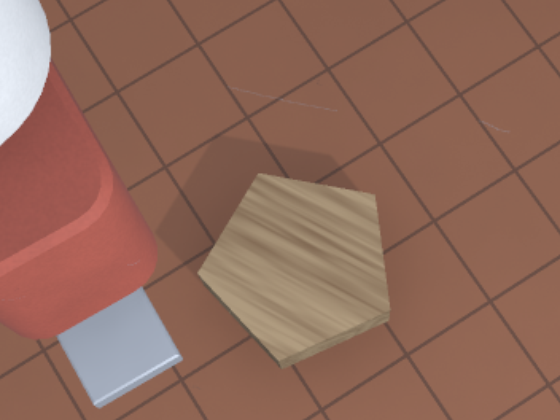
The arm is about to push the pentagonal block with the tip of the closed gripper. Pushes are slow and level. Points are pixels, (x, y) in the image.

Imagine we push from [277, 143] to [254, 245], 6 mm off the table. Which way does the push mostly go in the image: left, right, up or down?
down

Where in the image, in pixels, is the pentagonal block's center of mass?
[301, 267]

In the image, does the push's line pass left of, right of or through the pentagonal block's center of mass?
Left of it

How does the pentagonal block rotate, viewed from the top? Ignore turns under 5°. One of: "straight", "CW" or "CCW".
CCW
